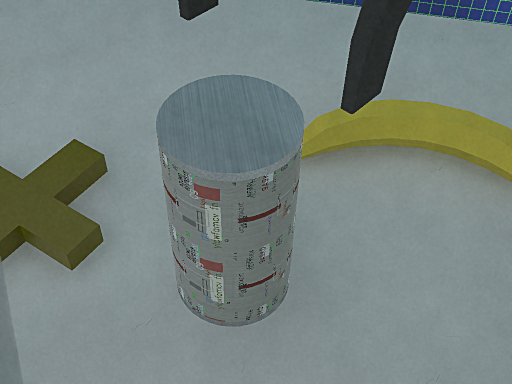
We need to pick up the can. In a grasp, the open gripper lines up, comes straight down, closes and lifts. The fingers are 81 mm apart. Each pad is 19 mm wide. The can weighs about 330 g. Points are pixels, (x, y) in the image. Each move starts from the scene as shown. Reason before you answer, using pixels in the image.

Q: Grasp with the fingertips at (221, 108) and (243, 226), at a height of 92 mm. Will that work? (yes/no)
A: Way in: clear.
The fingers overlap it by 30 mm from their tips.
Width at the pads: 65 mm
Once gripped, the pads press on it head-on.
Weight: about 330 g
Center of mass: (231, 209), 1 mm horizontally from the middle of where it's gripped
The pads can hold that.
Answer: yes

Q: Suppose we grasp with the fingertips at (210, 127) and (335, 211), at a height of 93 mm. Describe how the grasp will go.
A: Way in: a finger hits the can at (191, 90).
Answer: A finger hits the can on the way in.

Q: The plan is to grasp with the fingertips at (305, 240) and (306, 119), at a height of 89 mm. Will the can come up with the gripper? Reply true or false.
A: Way in: clear.
The fingers overlap it by 33 mm from their tips.
They meet a corner or a slope.
That's too steep for friction to hold.
Answer: false

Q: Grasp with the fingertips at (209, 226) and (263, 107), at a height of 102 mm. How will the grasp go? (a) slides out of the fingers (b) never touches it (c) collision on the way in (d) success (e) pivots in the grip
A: Way in: clear.
The fingers overlap it by 20 mm from their tips.
Width at the pads: 65 mm
Once gripped, the pads press on it head-on.
Weight: about 330 g
Center of mass: (231, 209), 6 mm horizontally from the middle of where it's gripped
The pads can hold that.
Answer: d

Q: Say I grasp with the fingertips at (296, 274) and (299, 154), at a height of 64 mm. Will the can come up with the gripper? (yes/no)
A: Way in: clear.
The fingers overlap it by 58 mm from their tips.
They meet a corner or a slope.
That's too steep for friction to hold.
Answer: no

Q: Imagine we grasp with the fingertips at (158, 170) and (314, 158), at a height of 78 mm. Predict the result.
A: Way in: clear.
The fingers overlap it by 44 mm from their tips.
Width at the pads: 63 mm
Once gripped, the pads press on it about 15° from head-on.
Weight: about 330 g
Center of mass: (231, 209), 16 mm horizontally from the middle of where it's gripped
The pads can hold that.
Answer: It's held firmly, and lifts cleanly.
